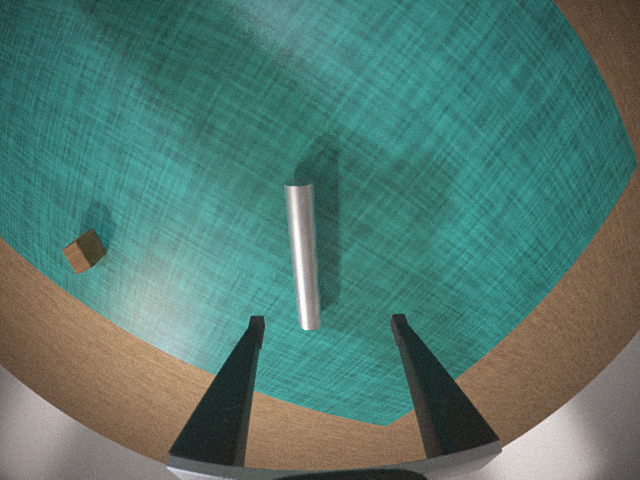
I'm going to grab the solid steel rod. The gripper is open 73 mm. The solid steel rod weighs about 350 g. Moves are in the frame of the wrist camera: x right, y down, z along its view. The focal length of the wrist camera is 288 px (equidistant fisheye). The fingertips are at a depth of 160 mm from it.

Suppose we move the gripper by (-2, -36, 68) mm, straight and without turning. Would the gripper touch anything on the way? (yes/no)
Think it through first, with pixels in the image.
Path of the gripper's tip: (328, 321) to (323, 253)
Height above the table: 84 mm to 7 mm
Nothing is in the way.
Answer: no

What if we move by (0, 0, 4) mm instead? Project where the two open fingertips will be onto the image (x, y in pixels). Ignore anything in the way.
(265, 319) and (389, 317)

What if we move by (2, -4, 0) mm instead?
(267, 314) and (393, 313)
